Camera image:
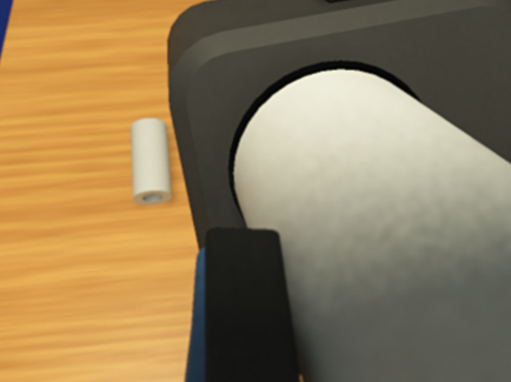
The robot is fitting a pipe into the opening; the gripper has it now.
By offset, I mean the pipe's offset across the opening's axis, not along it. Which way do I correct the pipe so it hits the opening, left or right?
right
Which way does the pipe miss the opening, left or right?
left
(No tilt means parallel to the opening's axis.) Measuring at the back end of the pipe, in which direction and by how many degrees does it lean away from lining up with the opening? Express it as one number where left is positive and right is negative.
-3°
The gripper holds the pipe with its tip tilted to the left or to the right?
The tip is tilted to the left.
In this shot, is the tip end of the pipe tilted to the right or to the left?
It's tilted to the left.
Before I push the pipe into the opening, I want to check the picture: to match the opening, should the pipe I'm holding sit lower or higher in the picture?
lower
